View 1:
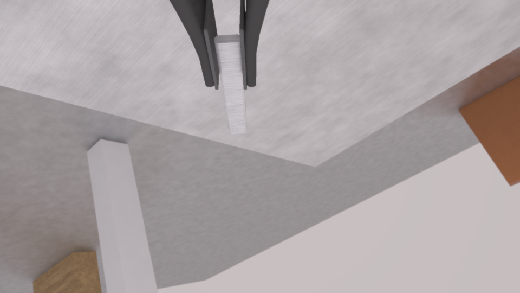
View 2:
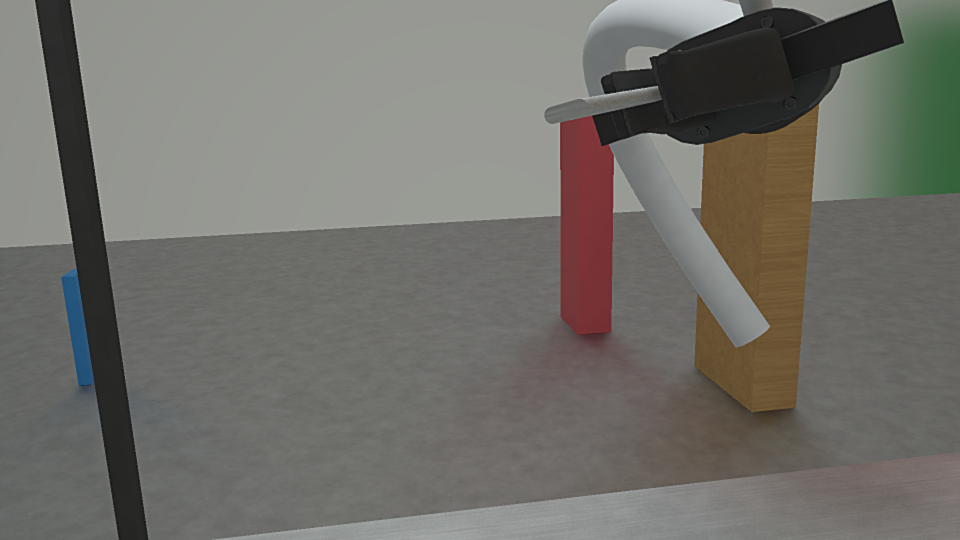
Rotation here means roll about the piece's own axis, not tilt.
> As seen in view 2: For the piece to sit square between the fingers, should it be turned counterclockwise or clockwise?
Counterclockwise
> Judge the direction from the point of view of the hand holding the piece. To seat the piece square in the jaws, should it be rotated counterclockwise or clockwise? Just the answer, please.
Clockwise
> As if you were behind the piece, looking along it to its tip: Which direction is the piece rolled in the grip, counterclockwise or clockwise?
Counterclockwise
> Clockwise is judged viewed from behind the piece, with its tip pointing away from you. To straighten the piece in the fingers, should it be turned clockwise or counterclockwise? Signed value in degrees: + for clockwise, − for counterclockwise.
4.9
